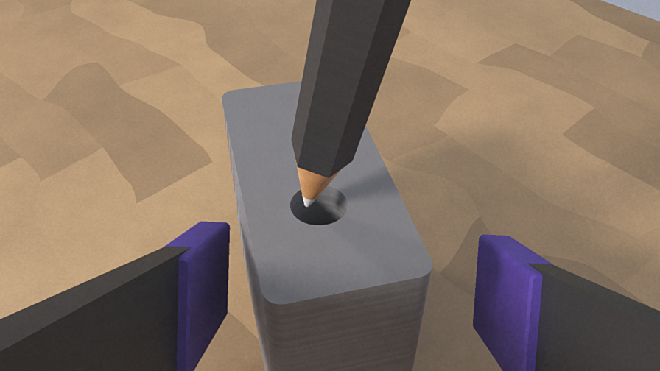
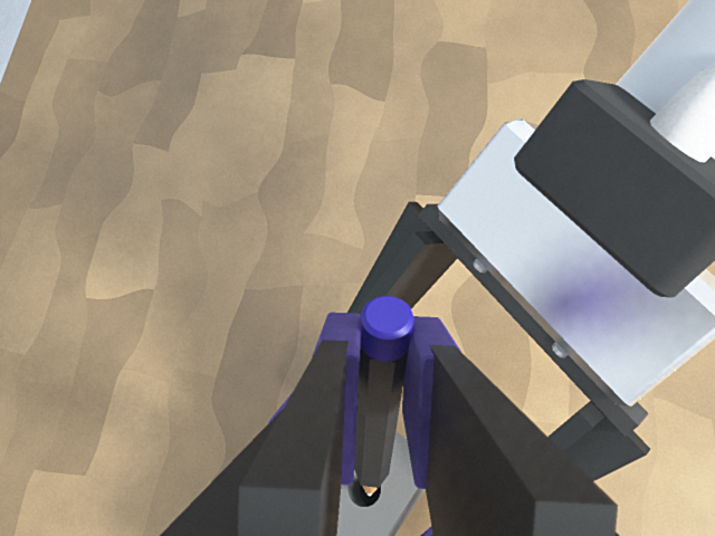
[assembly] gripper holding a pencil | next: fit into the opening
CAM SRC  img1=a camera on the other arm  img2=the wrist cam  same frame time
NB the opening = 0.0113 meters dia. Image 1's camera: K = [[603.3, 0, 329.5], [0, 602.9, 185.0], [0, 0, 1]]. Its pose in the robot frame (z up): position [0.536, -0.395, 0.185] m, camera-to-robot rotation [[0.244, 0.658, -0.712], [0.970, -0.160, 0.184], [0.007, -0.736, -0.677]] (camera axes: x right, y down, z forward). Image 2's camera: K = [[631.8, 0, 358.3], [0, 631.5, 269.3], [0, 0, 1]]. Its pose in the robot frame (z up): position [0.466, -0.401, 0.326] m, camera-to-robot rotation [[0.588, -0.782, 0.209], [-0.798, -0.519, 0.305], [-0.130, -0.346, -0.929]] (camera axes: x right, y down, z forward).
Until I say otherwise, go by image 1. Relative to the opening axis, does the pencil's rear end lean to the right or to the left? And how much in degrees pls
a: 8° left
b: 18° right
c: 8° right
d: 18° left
c
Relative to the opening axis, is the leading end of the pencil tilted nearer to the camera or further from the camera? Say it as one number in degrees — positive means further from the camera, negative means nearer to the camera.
19
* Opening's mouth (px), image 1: (318, 204)
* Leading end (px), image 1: (307, 204)
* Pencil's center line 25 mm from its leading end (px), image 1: (326, 133)
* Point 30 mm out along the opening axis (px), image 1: (317, 71)
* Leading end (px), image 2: (369, 494)
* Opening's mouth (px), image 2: (364, 489)
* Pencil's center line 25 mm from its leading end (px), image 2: (372, 465)
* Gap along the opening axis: 0 mm
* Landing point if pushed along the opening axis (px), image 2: (369, 494)
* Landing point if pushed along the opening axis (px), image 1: (307, 205)
